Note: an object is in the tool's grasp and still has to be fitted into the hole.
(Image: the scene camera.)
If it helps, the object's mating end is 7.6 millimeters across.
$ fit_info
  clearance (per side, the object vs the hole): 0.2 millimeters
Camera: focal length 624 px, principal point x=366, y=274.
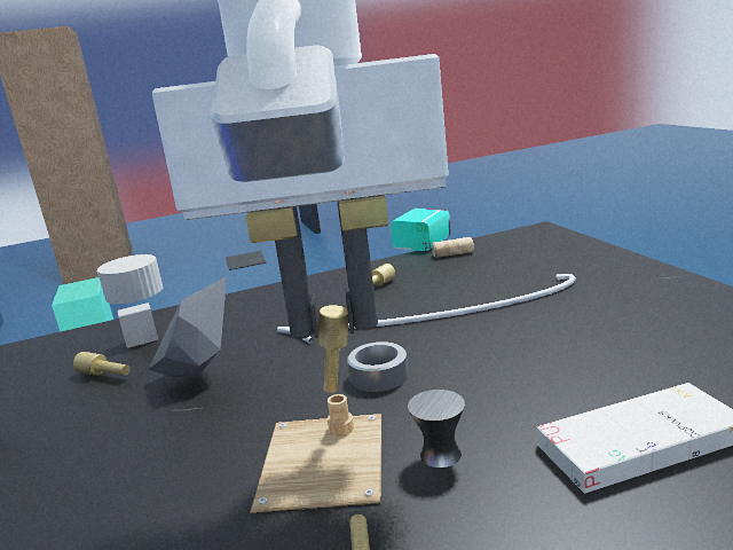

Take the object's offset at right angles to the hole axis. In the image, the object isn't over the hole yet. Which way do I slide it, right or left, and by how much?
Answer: Right, 2.7 mm

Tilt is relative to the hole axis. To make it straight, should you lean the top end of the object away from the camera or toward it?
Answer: away

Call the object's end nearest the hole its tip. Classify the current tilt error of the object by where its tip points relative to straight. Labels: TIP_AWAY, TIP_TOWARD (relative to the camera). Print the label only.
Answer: TIP_AWAY

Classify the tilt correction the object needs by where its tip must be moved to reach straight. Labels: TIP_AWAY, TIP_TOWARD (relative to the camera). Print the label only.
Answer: TIP_TOWARD

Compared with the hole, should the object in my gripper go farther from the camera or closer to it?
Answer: It should go farther from the camera.

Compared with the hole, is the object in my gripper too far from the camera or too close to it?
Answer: It's too close to the camera.

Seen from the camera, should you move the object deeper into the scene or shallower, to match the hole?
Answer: Deeper

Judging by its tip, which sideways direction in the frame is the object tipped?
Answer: Left

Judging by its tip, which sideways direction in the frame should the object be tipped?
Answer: Right

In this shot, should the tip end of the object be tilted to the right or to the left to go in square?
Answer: It should be tilted to the right.
